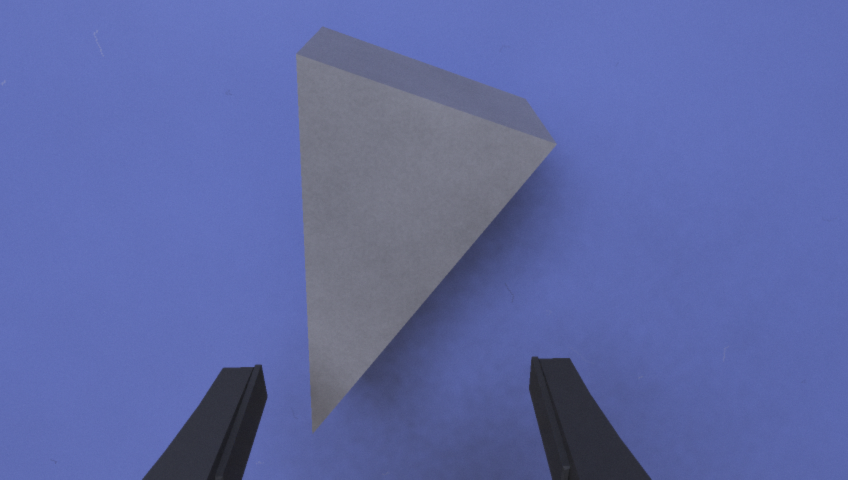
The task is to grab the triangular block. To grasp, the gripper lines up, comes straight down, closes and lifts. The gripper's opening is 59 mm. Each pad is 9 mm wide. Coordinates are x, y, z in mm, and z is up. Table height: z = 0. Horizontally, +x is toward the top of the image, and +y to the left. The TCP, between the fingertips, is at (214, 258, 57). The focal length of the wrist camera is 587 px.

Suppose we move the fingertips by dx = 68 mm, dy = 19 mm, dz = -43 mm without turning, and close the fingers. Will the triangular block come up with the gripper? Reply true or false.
false
